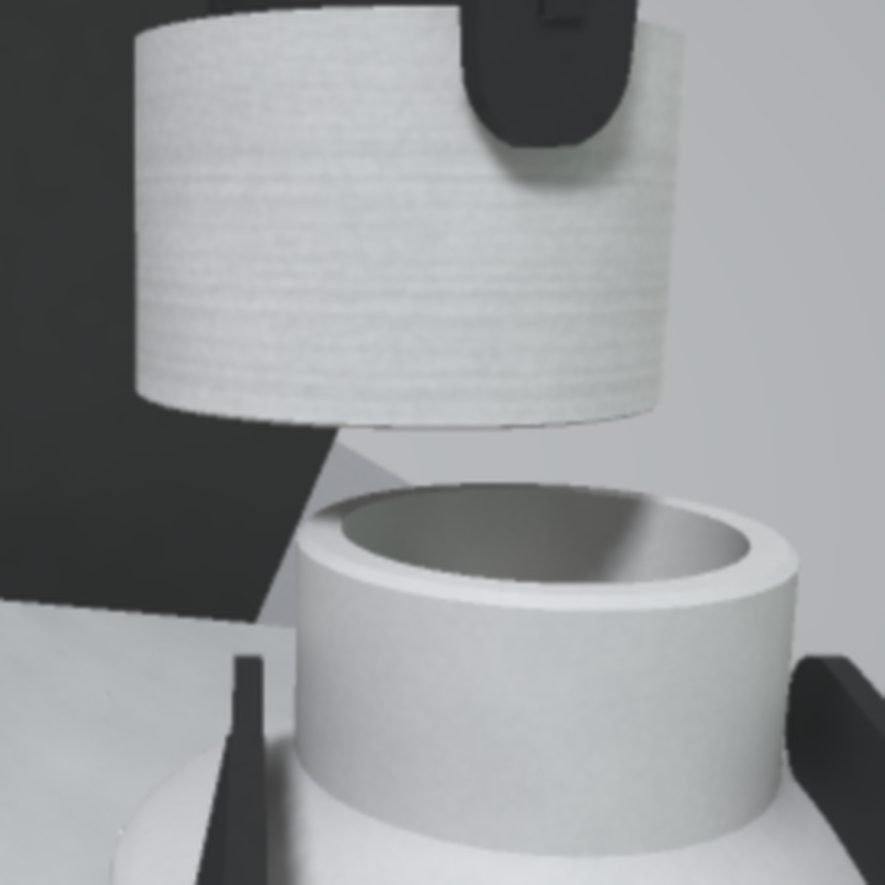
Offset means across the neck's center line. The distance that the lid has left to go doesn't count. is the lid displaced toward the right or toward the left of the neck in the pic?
toward the left
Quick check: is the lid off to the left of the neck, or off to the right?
It's off to the left.
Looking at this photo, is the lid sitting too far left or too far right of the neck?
It's sitting too far left.
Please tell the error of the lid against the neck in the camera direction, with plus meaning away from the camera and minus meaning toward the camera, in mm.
+12.2 mm
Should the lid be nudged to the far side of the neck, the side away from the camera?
No
